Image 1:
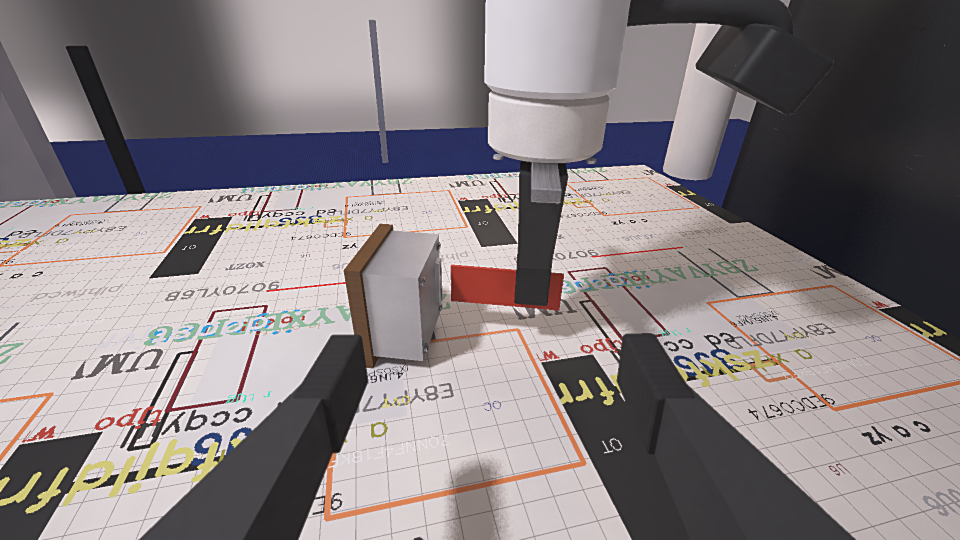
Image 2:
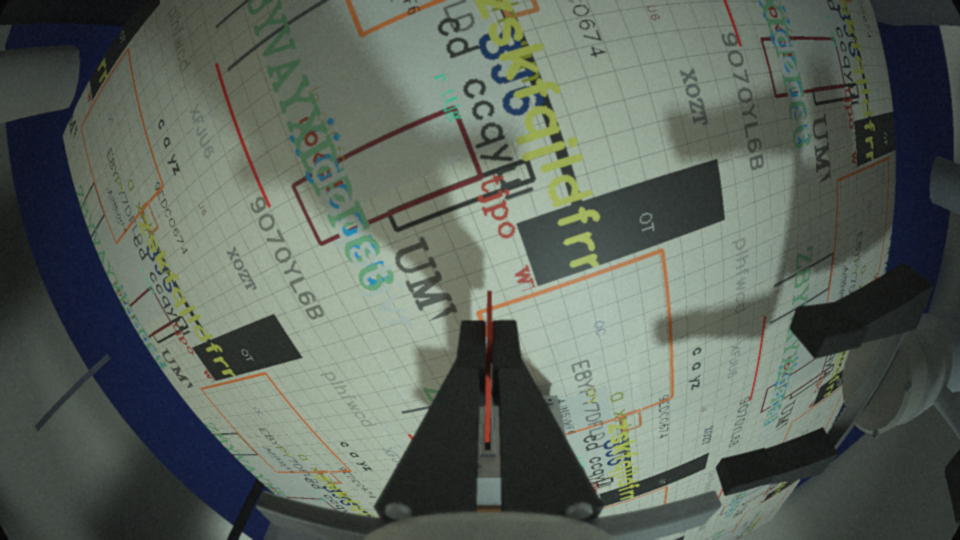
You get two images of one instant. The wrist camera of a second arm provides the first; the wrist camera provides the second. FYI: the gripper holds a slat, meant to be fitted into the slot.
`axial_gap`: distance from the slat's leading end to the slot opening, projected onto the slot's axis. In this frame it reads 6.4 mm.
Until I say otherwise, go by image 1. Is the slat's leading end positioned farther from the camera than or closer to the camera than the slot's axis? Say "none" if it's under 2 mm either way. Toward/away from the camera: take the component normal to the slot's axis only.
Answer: none

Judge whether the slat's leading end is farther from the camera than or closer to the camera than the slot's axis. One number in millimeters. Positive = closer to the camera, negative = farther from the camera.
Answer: 0

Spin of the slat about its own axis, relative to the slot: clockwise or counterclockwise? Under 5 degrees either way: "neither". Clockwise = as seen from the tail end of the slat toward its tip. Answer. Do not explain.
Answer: neither
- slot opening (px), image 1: (441, 282)
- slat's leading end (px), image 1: (451, 283)
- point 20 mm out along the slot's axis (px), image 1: (472, 285)
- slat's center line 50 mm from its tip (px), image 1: (530, 289)
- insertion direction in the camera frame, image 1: [-0.99, -0.08, 0.10]
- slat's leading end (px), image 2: (487, 422)
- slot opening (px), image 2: (487, 430)
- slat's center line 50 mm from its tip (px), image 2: (488, 344)
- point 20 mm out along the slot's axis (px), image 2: (488, 404)
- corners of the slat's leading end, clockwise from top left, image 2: (485, 404), (489, 404), (489, 442), (485, 442)
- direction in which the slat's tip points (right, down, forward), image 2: [0.00, 0.92, 0.40]
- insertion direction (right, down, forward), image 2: [0.00, 0.92, 0.40]
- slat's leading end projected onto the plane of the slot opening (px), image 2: (487, 429)
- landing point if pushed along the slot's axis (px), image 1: (441, 282)
